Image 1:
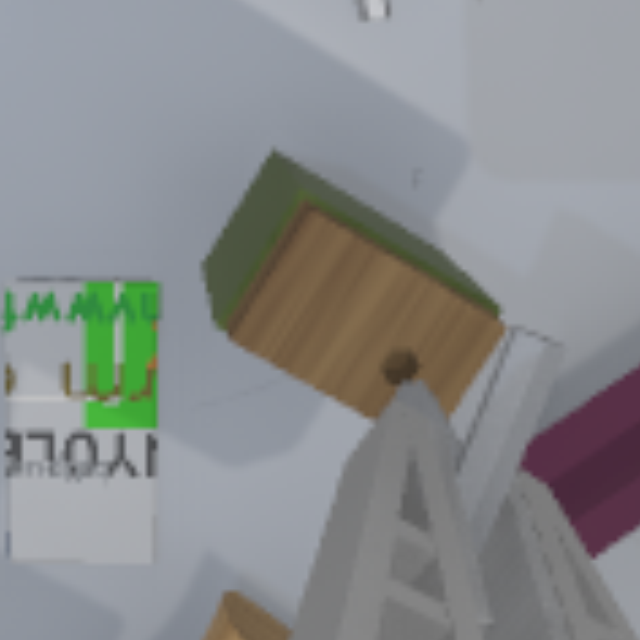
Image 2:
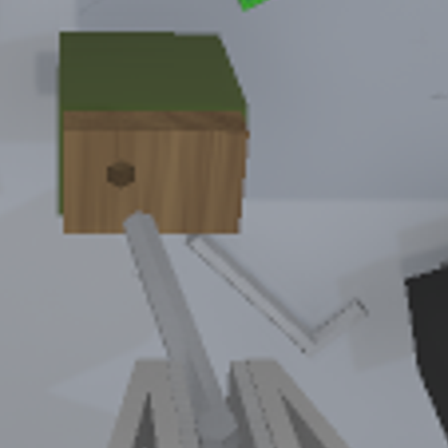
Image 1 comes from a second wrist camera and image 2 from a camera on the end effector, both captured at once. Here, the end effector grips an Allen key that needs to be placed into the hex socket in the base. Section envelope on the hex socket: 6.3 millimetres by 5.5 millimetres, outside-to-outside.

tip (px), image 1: [413, 400]
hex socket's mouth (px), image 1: [400, 367]
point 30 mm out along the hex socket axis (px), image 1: [444, 434]
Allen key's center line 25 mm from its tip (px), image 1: [434, 443]
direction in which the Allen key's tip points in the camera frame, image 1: [0.01, -0.10, 0.99]
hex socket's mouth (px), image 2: [121, 174]
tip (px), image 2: [138, 224]
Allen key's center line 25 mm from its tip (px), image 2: [170, 311]
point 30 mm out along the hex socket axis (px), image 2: [129, 258]
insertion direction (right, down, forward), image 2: [0.00, -0.52, 0.85]
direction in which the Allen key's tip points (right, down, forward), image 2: [-0.15, -0.56, 0.82]
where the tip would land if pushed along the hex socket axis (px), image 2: [132, 174]
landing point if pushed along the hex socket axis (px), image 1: [388, 360]
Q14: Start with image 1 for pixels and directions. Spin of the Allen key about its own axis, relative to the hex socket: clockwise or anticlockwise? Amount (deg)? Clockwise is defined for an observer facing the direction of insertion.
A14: Unclear from this view: somewhere between 5 deg clockwise and 29 deg anticlockwise. A closer look or another angle would help.
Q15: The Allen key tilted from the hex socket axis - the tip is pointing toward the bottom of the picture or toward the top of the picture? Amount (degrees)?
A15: 7 deg down
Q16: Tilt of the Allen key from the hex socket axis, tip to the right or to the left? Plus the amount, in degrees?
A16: 6 deg right
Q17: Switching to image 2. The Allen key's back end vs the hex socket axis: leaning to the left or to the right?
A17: right
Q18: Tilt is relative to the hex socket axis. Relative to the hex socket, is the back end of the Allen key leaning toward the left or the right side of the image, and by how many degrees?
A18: Toward the right side, 8 degrees
